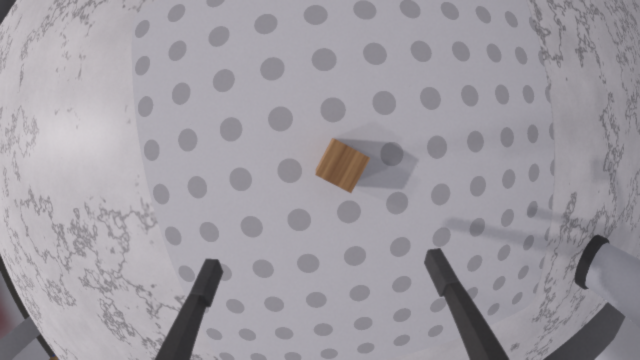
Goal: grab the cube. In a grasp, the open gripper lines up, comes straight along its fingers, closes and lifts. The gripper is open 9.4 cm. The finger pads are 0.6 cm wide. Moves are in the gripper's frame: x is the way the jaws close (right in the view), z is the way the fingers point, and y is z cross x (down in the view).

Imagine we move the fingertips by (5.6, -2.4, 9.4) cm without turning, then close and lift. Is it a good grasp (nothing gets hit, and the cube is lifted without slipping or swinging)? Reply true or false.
false

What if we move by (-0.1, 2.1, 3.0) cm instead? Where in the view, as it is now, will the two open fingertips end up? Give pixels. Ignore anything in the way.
(242, 255) and (399, 248)

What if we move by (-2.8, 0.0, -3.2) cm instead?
(144, 310) and (379, 322)

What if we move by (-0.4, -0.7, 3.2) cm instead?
(229, 216) and (400, 209)

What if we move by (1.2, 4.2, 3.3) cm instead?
(270, 276) and (412, 267)
